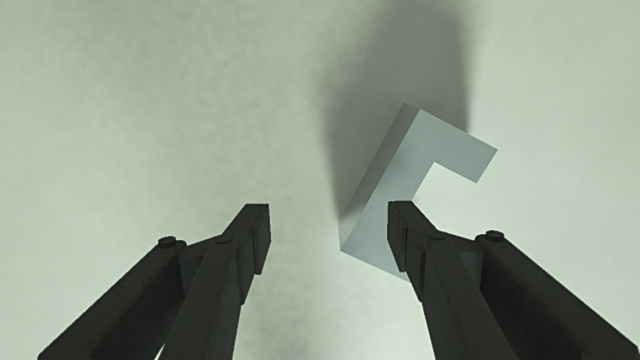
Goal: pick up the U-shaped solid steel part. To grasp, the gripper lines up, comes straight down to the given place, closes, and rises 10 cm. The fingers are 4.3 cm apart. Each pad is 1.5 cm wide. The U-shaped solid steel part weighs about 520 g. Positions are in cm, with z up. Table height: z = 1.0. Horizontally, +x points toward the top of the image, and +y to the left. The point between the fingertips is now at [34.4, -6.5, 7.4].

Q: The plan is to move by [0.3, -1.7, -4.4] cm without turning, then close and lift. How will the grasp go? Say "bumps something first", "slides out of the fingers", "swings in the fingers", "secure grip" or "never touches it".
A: bumps something first

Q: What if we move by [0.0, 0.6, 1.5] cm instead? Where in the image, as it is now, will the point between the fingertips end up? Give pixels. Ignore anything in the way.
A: [311, 239]

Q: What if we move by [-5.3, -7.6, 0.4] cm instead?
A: [520, 350]

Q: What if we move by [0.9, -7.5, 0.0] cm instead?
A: [536, 199]

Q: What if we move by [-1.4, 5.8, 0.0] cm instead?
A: [176, 254]
